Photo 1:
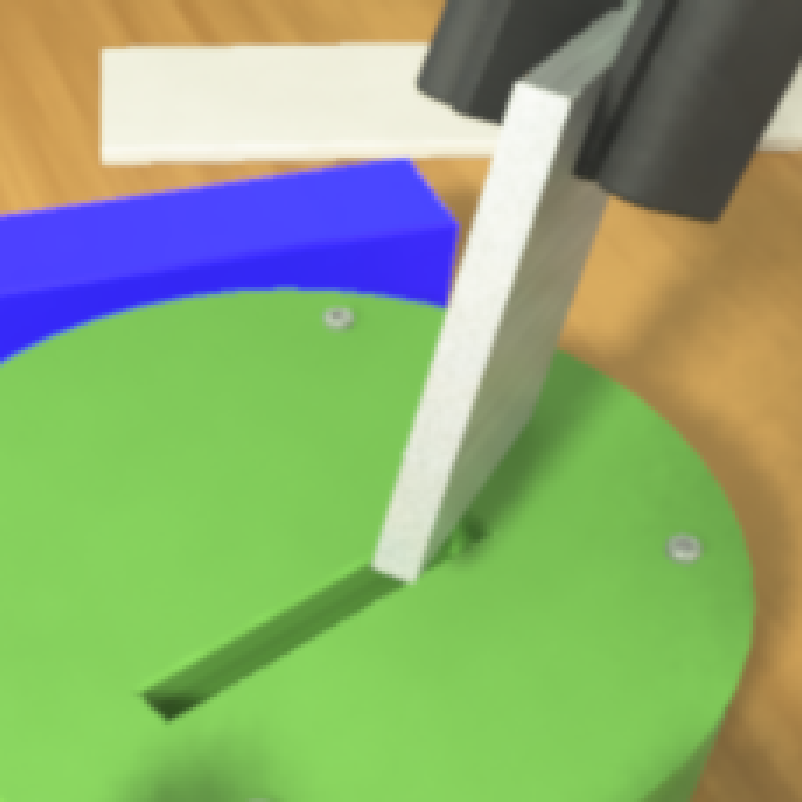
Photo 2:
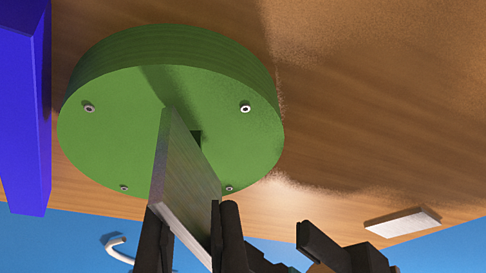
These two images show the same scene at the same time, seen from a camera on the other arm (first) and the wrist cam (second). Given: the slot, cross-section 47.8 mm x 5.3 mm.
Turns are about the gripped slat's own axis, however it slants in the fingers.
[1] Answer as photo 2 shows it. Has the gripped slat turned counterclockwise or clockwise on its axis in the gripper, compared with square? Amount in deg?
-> 26° counterclockwise
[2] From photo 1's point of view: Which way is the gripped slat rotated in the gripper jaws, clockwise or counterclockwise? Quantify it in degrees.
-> 26° counterclockwise
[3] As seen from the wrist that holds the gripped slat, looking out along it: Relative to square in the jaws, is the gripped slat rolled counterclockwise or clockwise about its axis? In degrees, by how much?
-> 26° counterclockwise
